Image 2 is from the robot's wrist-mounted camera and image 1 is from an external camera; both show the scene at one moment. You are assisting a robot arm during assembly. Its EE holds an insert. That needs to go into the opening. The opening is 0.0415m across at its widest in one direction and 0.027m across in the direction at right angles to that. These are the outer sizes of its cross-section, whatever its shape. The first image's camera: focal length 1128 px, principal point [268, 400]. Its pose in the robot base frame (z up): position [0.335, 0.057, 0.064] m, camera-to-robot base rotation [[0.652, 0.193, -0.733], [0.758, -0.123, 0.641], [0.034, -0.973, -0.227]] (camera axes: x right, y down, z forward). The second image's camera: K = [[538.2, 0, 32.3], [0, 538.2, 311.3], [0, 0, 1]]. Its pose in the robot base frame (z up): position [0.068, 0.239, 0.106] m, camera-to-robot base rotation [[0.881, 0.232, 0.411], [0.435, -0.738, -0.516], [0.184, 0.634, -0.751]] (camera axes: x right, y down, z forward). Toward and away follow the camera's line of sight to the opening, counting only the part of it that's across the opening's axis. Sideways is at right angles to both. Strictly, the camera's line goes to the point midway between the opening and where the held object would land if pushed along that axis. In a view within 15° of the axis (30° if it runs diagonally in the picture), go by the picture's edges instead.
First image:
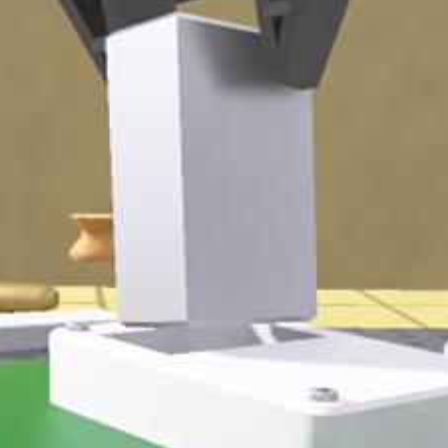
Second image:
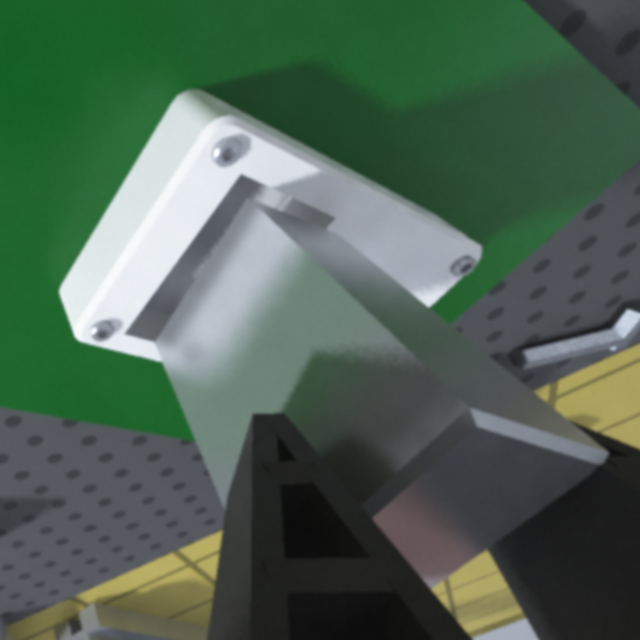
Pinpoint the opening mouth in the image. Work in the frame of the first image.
[212, 335]

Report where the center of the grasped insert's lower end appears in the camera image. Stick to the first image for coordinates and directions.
[220, 325]

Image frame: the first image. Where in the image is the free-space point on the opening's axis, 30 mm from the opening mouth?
[215, 190]

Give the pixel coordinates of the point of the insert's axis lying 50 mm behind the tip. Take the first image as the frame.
[211, 80]

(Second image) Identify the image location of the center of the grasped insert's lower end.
[238, 288]

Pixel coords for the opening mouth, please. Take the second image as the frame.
[225, 278]

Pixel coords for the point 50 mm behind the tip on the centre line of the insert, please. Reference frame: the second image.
[380, 478]

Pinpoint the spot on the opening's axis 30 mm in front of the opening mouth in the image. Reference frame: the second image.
[303, 380]

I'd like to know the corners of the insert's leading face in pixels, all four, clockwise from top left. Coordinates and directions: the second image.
[246, 202], [326, 234], [232, 359], [160, 337]

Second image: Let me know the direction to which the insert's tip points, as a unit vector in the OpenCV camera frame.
[-0.07, -0.55, 0.83]

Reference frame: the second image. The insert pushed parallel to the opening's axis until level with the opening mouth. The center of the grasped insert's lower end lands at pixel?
[233, 281]

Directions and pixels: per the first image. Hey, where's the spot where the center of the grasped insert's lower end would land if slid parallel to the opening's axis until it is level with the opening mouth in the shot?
[219, 337]

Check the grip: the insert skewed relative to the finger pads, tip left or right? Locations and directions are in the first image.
left

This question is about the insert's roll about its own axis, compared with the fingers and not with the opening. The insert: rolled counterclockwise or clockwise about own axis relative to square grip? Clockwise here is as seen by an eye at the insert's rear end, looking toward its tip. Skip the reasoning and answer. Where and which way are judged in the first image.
clockwise

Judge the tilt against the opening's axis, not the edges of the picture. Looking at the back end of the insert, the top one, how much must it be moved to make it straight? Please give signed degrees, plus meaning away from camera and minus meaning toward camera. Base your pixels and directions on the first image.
-9°

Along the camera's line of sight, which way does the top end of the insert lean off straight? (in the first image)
Away from the camera

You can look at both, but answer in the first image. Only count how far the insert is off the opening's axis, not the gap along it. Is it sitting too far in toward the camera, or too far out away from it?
Too far in toward the camera

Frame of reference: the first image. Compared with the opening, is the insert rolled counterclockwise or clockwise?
counterclockwise

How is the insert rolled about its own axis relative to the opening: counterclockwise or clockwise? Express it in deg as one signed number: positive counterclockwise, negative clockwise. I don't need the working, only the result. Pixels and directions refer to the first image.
+3

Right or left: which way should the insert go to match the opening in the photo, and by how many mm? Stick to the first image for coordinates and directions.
Left, 1.5 mm

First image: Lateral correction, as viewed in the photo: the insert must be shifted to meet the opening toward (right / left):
Left

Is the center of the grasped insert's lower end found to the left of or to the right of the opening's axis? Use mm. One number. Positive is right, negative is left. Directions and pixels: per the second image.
+1.0

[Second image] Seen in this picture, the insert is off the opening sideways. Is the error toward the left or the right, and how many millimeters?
Toward the right, 1.0 mm
